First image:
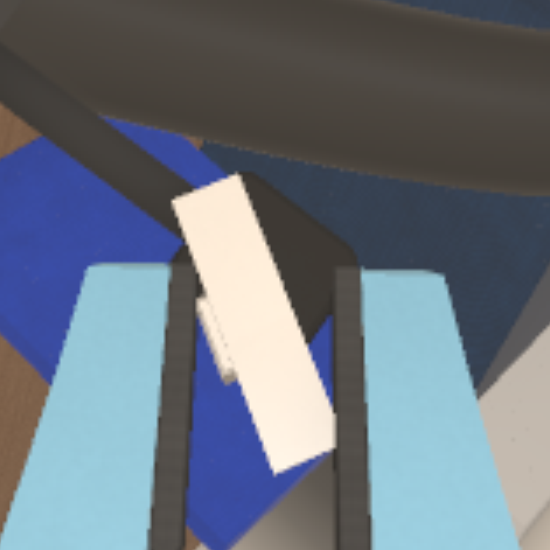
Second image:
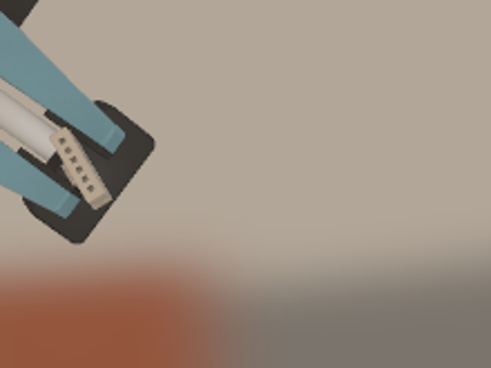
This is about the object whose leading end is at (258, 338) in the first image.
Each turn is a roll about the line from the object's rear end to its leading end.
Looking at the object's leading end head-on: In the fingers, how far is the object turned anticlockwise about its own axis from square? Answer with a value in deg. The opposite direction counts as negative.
-23
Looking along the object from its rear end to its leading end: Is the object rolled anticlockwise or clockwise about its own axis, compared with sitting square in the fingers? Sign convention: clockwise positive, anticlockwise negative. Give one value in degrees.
-23
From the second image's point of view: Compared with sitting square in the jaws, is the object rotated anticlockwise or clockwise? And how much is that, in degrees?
clockwise, 23 degrees
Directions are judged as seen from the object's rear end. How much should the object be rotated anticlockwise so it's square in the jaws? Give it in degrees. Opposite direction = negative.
-23
